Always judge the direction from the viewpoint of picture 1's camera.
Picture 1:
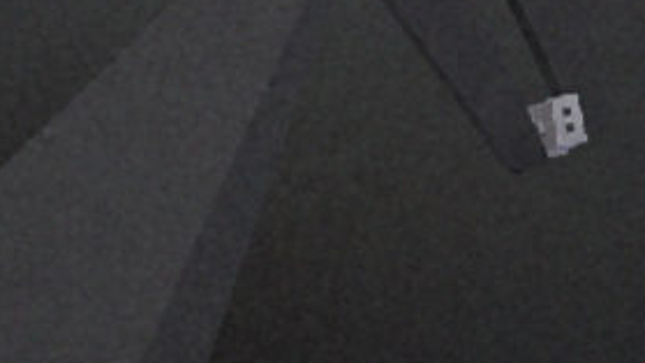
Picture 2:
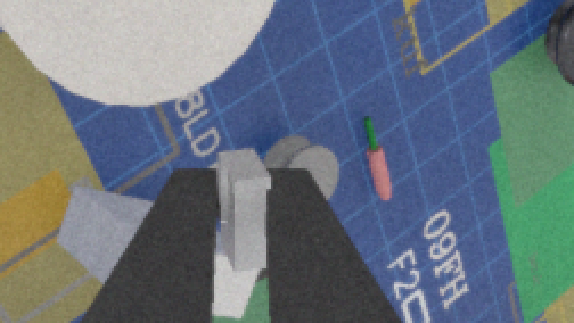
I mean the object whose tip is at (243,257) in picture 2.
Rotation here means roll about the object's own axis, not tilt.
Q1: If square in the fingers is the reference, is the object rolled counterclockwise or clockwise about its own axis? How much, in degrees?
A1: 15 deg clockwise
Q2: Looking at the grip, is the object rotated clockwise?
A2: yes
